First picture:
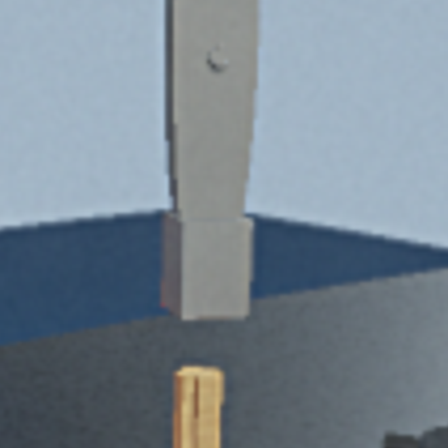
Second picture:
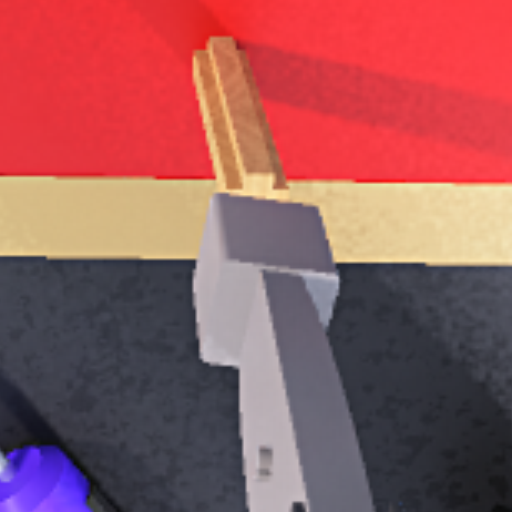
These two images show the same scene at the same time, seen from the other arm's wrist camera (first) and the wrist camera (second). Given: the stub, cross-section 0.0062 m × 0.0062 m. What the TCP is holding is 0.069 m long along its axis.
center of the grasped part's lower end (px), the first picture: [204, 311]
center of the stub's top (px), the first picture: [198, 372]
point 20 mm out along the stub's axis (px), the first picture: [201, 236]
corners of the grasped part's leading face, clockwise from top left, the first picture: [159, 304], [225, 302], [250, 318], [181, 321]
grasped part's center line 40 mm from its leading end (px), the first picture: [211, 30]
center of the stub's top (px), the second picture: [256, 202]
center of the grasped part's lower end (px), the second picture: [255, 246]
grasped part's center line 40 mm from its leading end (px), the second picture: [303, 498]
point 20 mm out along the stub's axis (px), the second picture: [283, 301]
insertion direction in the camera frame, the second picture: [0.02, -0.53, 0.85]
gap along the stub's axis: 9.3 mm
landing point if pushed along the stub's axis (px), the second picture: [244, 203]
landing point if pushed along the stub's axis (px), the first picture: [202, 374]
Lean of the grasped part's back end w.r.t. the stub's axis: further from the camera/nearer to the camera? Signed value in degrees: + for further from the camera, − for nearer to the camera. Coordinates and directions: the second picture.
-1
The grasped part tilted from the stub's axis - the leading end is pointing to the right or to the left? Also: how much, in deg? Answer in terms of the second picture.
right, 1°
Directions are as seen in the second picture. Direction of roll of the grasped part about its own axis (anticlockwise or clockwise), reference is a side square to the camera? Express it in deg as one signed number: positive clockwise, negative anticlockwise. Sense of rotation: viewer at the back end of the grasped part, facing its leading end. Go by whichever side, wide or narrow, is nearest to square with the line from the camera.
22
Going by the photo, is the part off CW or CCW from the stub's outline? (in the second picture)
It's off 7° CW.
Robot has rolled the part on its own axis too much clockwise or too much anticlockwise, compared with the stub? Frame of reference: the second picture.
clockwise
